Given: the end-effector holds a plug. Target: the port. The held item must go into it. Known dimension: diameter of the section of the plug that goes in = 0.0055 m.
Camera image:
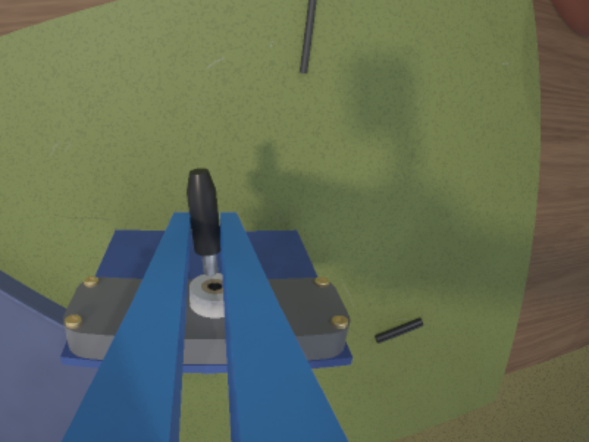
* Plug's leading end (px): (211, 273)
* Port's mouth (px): (214, 286)
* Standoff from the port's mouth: 7.1 mm
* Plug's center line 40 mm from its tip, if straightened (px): (212, 174)
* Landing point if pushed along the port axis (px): (211, 288)
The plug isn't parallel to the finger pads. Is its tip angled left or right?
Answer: Right
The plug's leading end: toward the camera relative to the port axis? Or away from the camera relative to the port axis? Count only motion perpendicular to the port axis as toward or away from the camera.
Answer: Toward
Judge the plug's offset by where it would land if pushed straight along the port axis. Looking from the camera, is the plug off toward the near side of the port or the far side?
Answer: Near side
